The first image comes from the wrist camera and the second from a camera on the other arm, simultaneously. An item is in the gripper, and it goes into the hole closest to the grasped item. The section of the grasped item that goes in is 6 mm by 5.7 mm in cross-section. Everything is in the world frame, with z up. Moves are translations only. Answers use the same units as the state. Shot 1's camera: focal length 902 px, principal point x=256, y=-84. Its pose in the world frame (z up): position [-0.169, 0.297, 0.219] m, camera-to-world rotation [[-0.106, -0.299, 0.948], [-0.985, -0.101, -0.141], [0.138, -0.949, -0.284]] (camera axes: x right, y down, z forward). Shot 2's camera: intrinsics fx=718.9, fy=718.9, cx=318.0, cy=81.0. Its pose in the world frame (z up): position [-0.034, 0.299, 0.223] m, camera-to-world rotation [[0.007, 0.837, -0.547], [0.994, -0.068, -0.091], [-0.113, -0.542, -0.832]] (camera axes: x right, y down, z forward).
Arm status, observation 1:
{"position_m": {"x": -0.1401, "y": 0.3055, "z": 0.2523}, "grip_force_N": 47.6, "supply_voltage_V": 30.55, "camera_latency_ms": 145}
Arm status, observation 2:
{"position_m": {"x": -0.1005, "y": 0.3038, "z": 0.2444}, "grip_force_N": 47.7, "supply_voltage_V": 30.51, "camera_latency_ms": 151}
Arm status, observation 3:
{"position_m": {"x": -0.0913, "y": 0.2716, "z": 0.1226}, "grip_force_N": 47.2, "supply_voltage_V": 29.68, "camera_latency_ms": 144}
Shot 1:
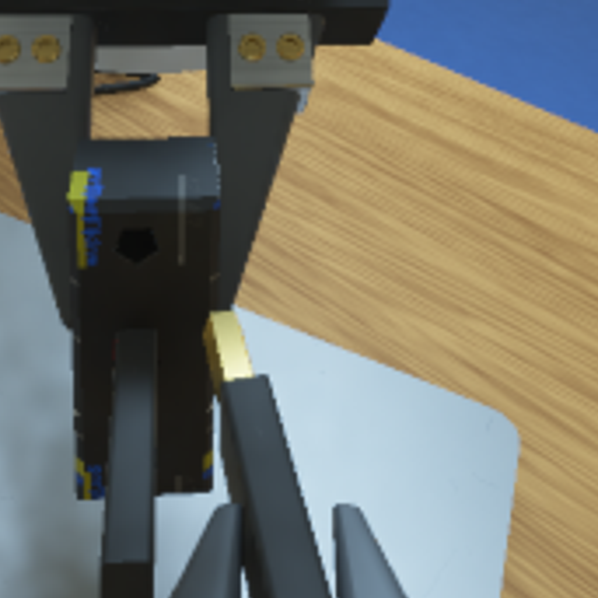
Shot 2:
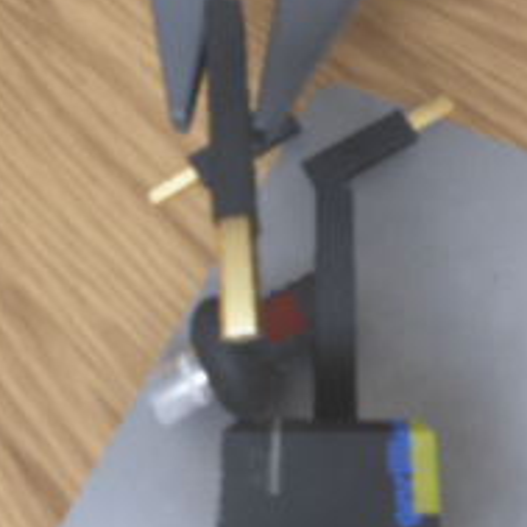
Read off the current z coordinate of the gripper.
0.1226 m
